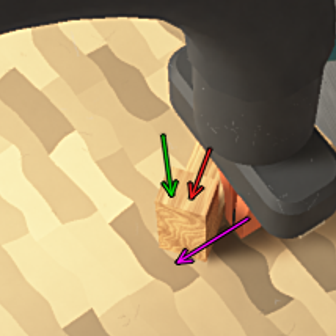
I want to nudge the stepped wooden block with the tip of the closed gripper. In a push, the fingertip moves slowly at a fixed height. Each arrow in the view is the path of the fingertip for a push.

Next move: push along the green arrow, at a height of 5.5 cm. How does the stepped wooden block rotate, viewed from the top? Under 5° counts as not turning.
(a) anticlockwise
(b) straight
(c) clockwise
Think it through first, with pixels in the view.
The push goes from (163, 135) to (171, 194).
In the view, it goes mostly down.
The center of mass is at (196, 201). Projected to the push's height, it's at (195, 180).
The push's line passes left of the center of mass.
Pushing down, left of the center of mass, turns it counterclockwise.
Answer: a
